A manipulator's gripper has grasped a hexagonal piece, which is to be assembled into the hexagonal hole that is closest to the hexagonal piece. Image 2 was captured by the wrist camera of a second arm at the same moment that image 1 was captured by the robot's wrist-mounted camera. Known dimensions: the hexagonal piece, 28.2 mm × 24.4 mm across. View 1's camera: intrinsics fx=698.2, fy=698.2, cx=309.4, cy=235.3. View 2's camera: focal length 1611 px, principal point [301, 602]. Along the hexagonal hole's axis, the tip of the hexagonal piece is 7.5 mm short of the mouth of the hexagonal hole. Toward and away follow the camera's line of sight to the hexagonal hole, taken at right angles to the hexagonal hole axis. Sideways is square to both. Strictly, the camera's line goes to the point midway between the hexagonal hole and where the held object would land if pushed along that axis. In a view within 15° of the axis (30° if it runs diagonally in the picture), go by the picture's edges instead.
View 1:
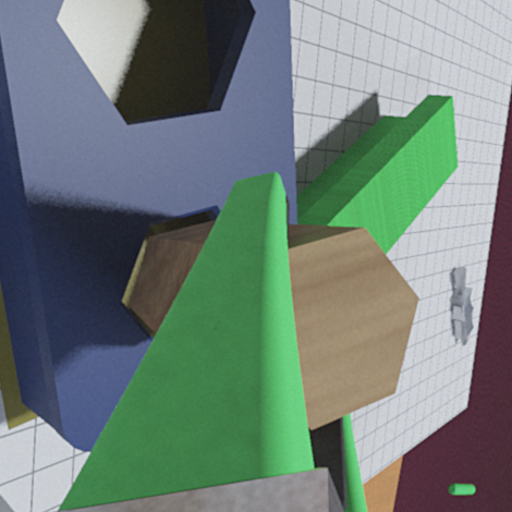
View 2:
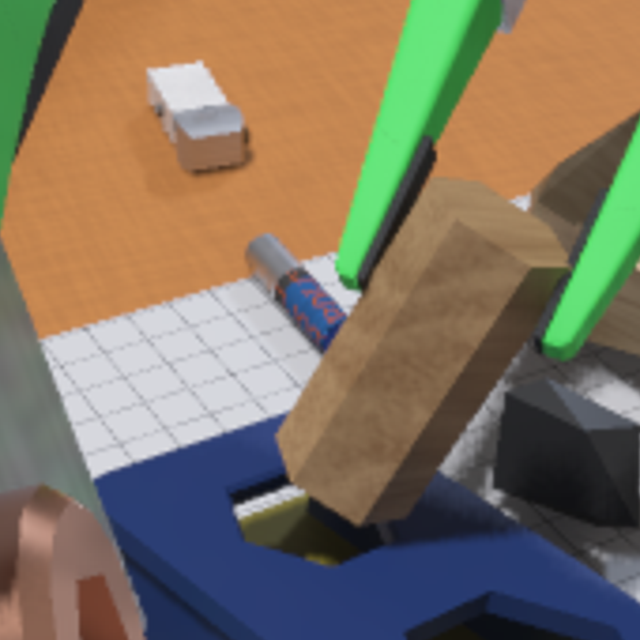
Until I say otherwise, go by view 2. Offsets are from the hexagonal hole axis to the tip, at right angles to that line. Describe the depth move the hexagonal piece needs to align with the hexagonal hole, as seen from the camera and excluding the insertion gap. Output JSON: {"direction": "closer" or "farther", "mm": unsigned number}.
{"direction": "closer", "mm": 1.9}

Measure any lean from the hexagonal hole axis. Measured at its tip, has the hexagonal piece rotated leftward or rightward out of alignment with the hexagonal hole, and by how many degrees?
Leftward, 20°
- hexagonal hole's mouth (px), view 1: [190, 279]
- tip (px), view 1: [195, 286]
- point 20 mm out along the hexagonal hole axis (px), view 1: [250, 304]
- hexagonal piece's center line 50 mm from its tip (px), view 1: [316, 320]
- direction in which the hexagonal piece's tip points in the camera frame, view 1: [-0.49, -0.04, 0.87]
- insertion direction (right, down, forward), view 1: [-0.72, -0.21, 0.67]
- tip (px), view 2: [340, 476]
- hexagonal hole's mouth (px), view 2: [311, 512]
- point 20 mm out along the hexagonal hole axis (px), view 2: [327, 419]
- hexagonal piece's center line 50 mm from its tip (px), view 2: [485, 251]
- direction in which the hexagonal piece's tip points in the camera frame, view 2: [-0.47, 0.71, 0.52]
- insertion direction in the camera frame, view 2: [-0.14, 0.80, 0.59]
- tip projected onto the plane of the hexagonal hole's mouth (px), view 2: [334, 511]
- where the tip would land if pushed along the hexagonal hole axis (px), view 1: [173, 277]

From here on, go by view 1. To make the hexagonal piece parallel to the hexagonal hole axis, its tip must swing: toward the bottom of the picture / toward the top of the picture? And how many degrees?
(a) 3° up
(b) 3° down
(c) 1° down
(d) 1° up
a

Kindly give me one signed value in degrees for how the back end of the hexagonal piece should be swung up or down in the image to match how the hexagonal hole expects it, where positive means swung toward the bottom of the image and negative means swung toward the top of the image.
+3°
